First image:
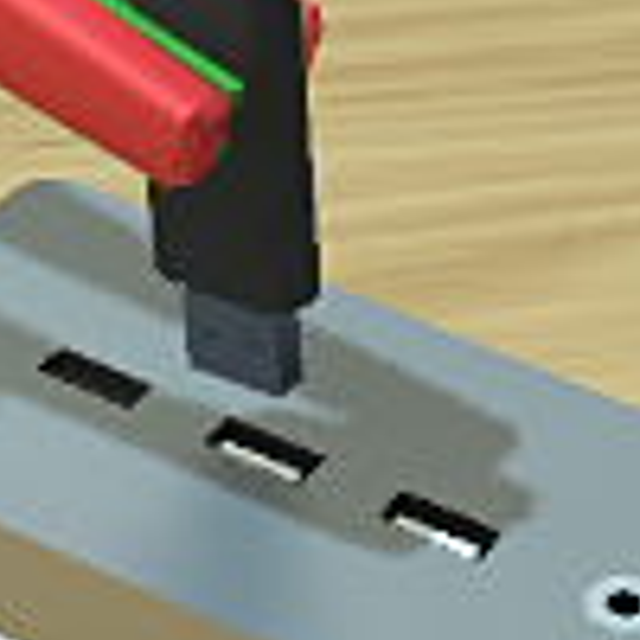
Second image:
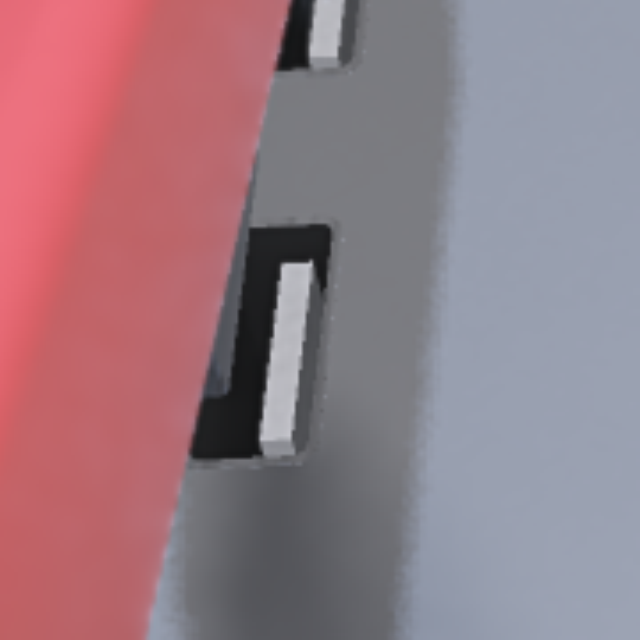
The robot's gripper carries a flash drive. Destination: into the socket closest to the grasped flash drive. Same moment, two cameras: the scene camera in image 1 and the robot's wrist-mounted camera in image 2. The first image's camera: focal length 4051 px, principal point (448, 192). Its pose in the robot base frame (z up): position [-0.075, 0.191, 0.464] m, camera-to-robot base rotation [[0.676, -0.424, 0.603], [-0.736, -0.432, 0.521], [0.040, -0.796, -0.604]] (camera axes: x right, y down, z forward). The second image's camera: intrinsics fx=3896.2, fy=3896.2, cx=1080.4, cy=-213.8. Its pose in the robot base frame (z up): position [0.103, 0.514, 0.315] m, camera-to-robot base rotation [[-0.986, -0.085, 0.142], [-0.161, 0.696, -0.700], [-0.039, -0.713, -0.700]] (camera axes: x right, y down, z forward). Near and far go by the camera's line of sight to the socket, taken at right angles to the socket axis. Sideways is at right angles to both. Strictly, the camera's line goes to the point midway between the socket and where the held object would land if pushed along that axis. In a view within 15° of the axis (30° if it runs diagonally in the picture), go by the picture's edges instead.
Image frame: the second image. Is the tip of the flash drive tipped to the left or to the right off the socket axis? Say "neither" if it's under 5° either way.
neither
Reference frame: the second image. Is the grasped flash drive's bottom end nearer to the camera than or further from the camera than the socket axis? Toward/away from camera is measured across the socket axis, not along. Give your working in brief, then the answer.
The second image: tip at (191, 275), socket at (262, 339)
The first image: tip at (246, 373), socket at (264, 450)
Let g be the gap along the axis, d the offset away from the second image's camera, and s the offset to the right in the second image
s ≈ -2.0 mm
In the second image it looks 3.4 mm out along the axis: 0.64 g + 0.77 d + 0.01 s = 3.4
In the first image it looks 8.1 mm out along the axis: 0.76 g - 0.14 d - 0.64 s = 8.1
Solving: g = 8.5 mm, d = -2.6 mm
Final answer: nearer
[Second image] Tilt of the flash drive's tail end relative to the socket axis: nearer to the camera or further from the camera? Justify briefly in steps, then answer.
If it were straight, the flash drive would be seen about 41° from end-on
It's seen about 36° from end-on
Its tail end leans 41 - 36 = 5° nearer to the camera, so its tip points further from the camera
Final answer: nearer
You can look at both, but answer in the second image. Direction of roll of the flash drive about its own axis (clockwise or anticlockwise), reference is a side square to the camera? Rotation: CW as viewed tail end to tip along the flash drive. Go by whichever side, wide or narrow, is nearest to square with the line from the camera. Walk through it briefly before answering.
Across its tip, its midline runs from (136, 278) to (245, 273)
Square to the camera, that would run from (138, 296) to (243, 255)
So it's rolled about 24° clockwise
Final answer: clockwise
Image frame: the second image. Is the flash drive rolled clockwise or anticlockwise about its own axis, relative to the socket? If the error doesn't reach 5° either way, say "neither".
neither
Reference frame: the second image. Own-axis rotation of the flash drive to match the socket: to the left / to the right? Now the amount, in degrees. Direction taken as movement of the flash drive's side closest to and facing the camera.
right, 1°
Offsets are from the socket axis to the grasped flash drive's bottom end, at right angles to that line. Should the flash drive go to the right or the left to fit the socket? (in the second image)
It should go to the right.
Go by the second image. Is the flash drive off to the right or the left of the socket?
It's off to the left.
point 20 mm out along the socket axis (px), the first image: (266, 303)
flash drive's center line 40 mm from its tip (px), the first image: (218, 53)
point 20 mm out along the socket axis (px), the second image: (168, 31)
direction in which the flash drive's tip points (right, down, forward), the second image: [0.04, 0.64, 0.77]
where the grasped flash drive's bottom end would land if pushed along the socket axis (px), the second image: (230, 399)
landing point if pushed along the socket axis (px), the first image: (245, 434)
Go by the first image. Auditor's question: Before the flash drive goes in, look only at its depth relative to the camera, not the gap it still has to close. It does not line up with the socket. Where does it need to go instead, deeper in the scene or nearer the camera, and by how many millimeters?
Nearer the camera, 2.5 mm
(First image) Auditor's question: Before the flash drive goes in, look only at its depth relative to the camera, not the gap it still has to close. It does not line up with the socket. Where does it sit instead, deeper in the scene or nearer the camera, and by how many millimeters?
Deeper in the scene, 2.5 mm
